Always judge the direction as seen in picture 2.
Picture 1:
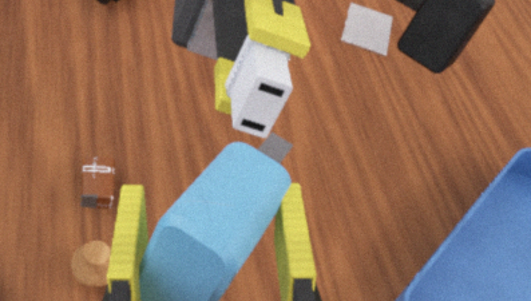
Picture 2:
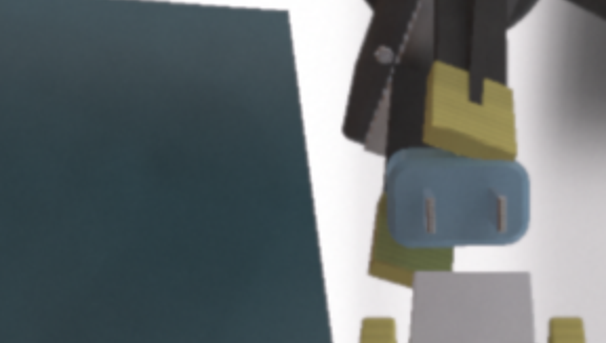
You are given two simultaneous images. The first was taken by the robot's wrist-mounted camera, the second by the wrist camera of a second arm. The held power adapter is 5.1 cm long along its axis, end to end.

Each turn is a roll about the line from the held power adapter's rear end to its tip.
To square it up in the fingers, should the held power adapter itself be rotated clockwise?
yes
